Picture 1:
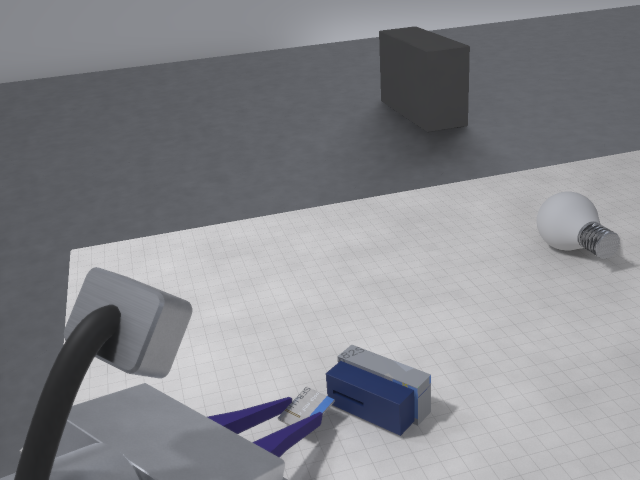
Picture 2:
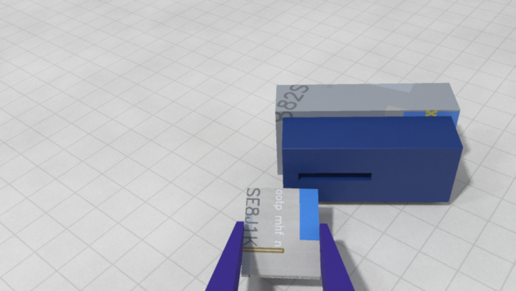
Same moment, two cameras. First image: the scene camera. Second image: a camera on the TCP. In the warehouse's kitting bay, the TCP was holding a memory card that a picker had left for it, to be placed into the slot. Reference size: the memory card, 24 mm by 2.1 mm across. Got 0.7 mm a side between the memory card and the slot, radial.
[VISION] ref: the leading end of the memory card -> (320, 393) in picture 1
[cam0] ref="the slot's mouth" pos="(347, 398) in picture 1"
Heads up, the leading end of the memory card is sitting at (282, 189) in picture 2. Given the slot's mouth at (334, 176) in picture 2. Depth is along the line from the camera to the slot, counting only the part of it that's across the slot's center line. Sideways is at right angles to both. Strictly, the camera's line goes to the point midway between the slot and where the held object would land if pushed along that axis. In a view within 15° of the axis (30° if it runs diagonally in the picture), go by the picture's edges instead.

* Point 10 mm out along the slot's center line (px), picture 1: (339, 406)
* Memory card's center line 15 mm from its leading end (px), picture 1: (307, 408)
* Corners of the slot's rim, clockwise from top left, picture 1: (332, 389), (363, 402), (363, 407), (333, 393)
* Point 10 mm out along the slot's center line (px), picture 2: (336, 197)
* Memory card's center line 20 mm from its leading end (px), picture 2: (281, 241)
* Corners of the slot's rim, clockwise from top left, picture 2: (298, 173), (372, 173), (371, 180), (298, 180)
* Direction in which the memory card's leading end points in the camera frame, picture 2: [0.05, -0.77, 0.64]
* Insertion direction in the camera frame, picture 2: [0.05, -0.64, 0.77]
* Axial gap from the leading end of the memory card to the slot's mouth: 6.8 mm
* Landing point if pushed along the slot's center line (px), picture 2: (282, 176)
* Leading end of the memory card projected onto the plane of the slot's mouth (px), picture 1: (326, 388)

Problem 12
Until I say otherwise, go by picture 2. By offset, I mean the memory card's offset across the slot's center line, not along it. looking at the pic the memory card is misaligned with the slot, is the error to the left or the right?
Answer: to the left

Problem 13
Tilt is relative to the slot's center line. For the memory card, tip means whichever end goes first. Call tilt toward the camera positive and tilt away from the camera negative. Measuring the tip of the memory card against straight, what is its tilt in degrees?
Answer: +10°

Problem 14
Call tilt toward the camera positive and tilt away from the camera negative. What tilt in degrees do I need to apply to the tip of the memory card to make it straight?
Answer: -10°
